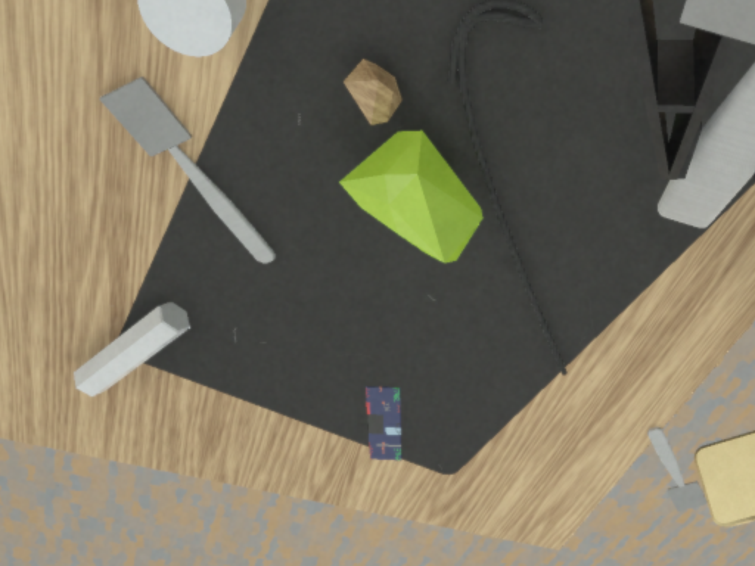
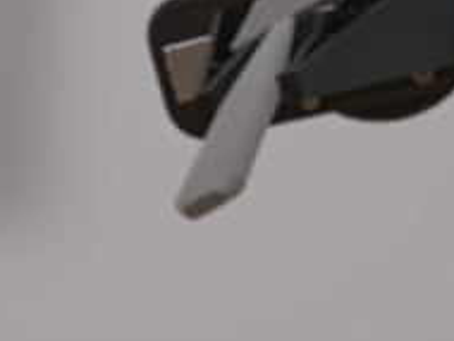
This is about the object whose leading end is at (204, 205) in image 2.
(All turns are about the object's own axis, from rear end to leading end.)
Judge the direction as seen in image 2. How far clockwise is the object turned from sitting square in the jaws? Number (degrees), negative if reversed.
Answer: -16
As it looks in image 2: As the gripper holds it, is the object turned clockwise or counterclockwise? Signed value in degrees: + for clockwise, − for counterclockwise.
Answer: -16
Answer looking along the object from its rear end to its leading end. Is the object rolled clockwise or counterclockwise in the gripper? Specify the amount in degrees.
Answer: clockwise, 16°
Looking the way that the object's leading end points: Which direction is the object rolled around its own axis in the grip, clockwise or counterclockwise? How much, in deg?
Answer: clockwise, 16°
